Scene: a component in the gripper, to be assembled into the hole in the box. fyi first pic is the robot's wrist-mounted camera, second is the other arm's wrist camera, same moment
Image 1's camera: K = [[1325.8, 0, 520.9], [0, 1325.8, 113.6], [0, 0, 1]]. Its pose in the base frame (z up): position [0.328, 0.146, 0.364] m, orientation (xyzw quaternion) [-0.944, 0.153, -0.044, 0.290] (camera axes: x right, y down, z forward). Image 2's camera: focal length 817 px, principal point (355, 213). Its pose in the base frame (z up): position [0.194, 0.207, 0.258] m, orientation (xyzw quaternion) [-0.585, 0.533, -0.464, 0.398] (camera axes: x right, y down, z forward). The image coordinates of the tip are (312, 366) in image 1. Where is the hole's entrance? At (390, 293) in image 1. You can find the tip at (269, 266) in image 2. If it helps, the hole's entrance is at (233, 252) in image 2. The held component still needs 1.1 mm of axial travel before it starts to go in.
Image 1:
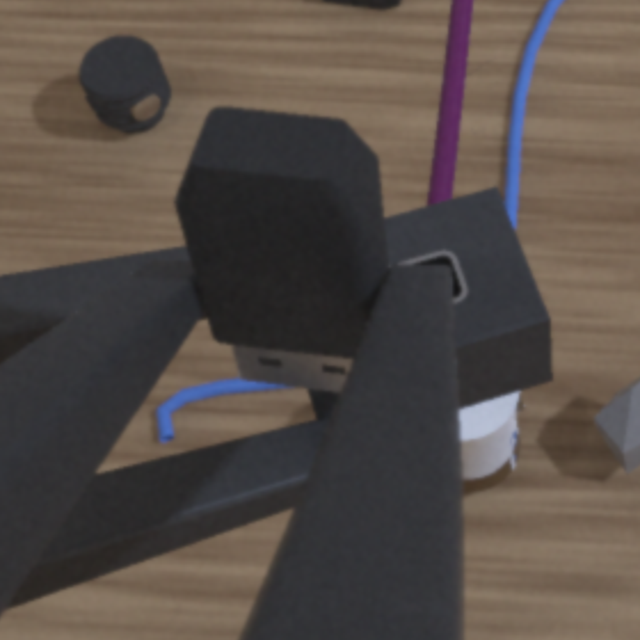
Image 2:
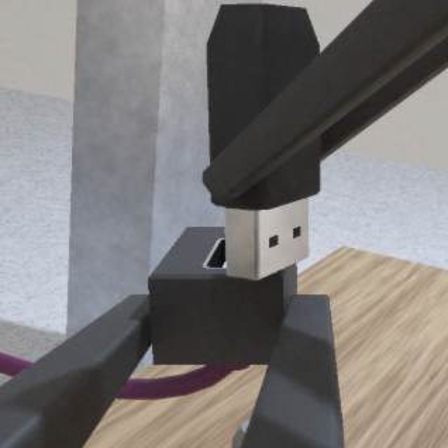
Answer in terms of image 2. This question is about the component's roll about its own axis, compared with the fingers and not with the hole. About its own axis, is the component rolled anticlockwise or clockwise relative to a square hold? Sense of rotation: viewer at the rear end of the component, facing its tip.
clockwise

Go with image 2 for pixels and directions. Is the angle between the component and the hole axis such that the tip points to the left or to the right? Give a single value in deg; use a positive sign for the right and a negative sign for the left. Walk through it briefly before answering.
Tip at (269, 266)
30 mm back along its center line: (266, 84)
If it were straight, that would be at (264, 85)
The difference has a component of 2.0 px to the right
At about 6.33 px/mm, that's 2.0 / 6.33 = 0.3 mm
Its rear end leans asin(0.3 / 30) = 1° that way, so its tip points to the left
Answer: -1

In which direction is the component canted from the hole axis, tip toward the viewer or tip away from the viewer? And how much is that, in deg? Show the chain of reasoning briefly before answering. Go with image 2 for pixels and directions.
If it were straight, the component would be seen about 72° from end-on
It's seen about 75° from end-on
Its rear end leans 75 - 72 = 3° away from the viewer, so its tip points toward the viewer
Answer: toward, 3°

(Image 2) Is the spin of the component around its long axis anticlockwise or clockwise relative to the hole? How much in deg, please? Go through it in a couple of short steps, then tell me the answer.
Across its tip, its midline runs from (253, 264) to (286, 268)
Matched to the hole, that would run from (250, 266) to (288, 266)
So it's rolled about 25° clockwise
Answer: clockwise, 25°

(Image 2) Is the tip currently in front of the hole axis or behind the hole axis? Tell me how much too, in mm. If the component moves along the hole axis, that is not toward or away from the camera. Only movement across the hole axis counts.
in front, 12.5 mm

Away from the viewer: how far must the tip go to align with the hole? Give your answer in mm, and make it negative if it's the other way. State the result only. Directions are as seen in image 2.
+12.5

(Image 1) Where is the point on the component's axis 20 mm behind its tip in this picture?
(295, 271)

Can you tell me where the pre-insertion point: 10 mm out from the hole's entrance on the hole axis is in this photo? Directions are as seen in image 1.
(381, 248)

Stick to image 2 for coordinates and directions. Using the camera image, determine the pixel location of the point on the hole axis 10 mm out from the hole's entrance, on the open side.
(231, 198)

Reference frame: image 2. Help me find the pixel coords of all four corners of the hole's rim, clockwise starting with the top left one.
(221, 238), (258, 238), (246, 267), (205, 267)

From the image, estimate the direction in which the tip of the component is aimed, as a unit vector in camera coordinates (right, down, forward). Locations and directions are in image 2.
[0.00, 0.98, 0.19]

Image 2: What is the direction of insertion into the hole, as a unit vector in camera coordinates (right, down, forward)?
[0.00, 0.97, 0.25]

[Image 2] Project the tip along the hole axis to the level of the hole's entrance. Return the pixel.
(269, 272)

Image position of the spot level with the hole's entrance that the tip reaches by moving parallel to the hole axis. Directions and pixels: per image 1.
(314, 371)

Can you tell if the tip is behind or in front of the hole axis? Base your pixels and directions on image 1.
in front

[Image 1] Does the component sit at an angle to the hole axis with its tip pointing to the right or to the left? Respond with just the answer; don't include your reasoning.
left
